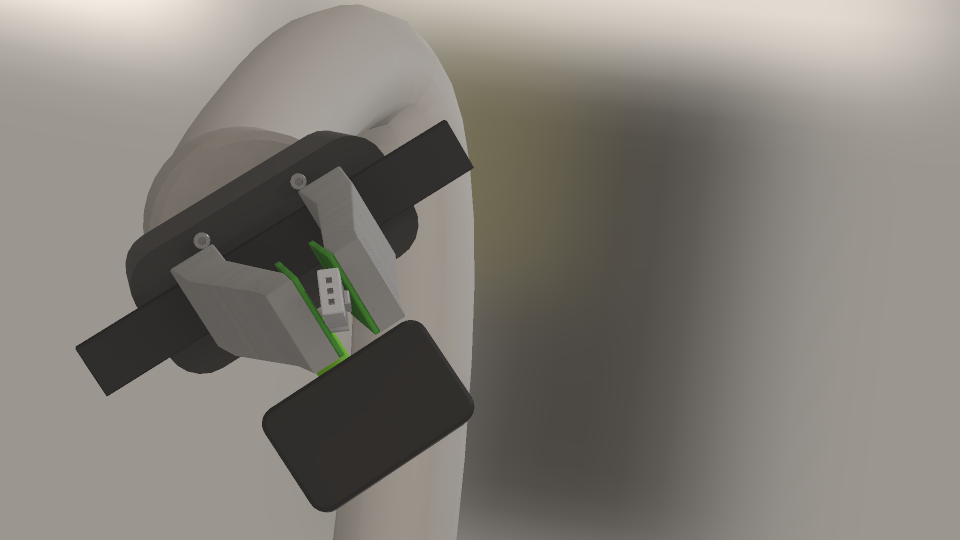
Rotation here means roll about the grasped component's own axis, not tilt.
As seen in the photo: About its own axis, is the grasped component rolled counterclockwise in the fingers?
No

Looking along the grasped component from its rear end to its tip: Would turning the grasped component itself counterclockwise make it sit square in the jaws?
No
